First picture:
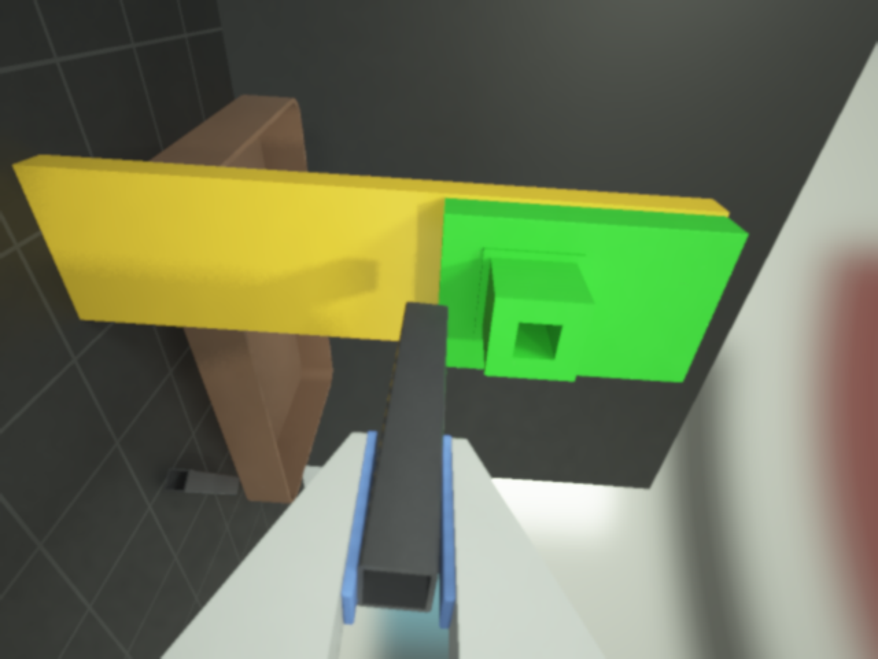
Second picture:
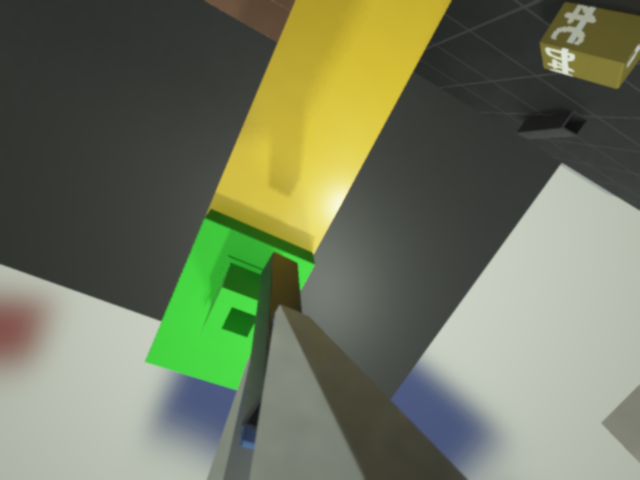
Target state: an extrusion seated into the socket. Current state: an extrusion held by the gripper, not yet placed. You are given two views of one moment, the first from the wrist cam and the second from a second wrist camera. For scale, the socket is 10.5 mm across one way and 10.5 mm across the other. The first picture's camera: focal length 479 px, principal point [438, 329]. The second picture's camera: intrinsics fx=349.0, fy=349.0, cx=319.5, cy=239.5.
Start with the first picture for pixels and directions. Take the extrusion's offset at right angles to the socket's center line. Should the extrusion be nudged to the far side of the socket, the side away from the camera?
Yes
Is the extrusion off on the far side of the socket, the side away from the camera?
No
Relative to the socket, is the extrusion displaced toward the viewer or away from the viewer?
Toward the viewer
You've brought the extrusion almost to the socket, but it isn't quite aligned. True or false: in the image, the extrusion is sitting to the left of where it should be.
True
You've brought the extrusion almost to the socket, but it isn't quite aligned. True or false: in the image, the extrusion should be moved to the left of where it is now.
False
